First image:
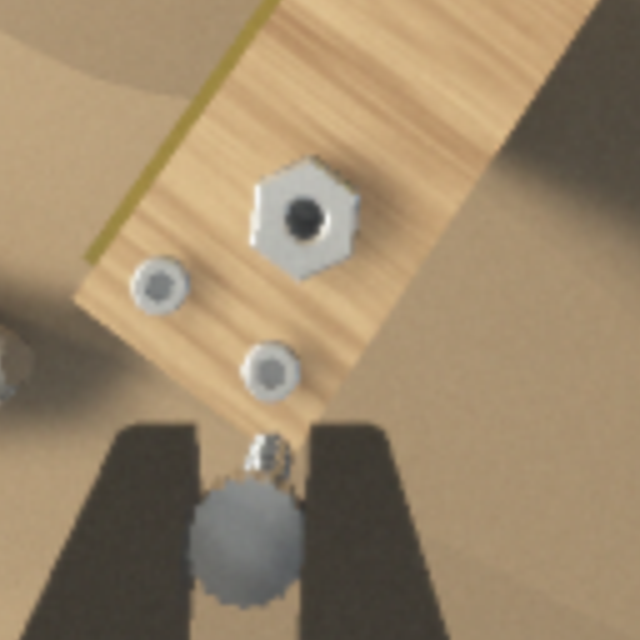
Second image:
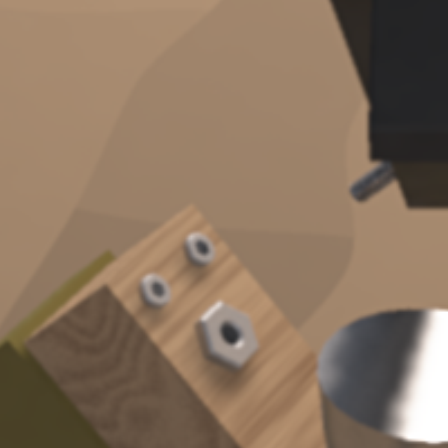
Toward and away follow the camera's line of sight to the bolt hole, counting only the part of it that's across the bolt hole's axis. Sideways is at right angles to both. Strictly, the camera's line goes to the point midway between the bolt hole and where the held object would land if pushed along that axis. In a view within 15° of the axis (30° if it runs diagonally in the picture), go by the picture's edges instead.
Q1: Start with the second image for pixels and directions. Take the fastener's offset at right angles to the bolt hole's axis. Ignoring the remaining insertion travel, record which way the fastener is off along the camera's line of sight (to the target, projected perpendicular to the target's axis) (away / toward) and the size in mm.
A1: Toward, 5.7 mm
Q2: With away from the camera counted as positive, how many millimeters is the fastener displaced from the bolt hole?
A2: -5.7 mm
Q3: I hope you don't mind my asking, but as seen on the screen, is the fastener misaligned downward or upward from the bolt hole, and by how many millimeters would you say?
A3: Upward, 6.3 mm
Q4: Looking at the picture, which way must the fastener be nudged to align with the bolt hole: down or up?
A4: Down
